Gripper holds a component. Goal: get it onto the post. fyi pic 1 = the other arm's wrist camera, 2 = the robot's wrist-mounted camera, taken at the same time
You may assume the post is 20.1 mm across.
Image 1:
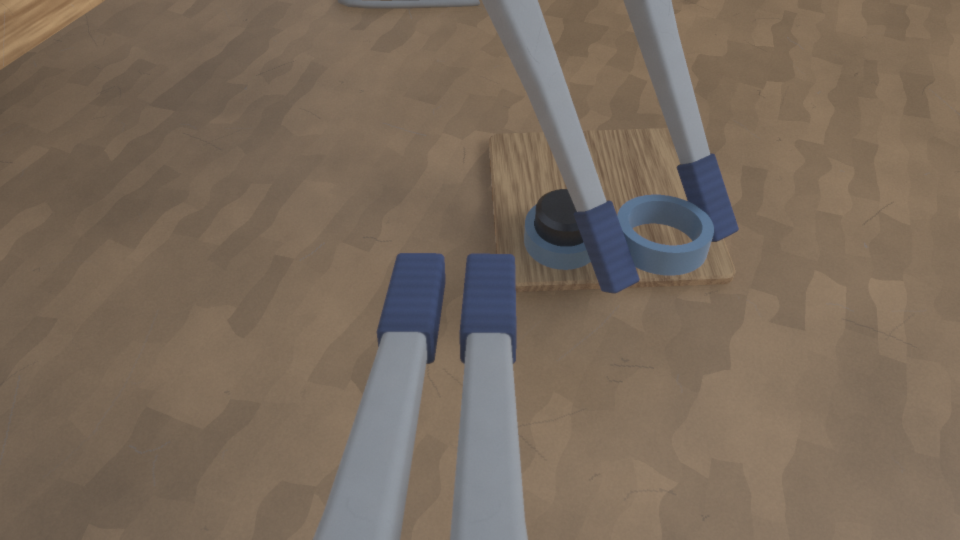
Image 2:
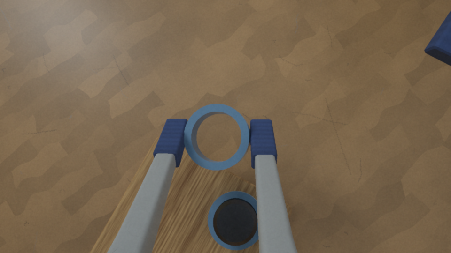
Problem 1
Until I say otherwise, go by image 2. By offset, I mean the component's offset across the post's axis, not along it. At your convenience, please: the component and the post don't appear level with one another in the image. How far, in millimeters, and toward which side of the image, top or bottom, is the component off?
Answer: Toward the top, 37 mm

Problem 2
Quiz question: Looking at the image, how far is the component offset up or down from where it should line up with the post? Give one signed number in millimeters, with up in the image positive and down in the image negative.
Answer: +37 mm
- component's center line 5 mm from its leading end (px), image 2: (217, 137)

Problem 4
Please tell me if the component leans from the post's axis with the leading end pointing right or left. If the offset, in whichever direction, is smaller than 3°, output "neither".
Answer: right

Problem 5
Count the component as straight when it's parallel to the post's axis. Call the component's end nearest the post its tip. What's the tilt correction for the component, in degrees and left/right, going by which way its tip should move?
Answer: 5° left

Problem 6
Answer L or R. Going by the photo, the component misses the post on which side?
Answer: L

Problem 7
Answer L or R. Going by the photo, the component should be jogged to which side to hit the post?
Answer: R
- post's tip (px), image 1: (566, 205)
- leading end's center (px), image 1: (659, 245)

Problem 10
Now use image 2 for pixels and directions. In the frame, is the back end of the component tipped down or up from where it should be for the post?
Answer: down
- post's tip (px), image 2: (235, 222)
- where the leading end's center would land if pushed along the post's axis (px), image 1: (652, 271)
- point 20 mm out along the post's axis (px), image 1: (571, 159)
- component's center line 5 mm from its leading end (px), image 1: (662, 231)
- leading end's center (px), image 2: (219, 137)
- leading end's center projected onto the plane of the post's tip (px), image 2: (222, 141)

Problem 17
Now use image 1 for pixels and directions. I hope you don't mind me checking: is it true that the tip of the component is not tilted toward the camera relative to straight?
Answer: No

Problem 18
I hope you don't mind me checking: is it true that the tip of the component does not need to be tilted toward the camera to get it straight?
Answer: Yes
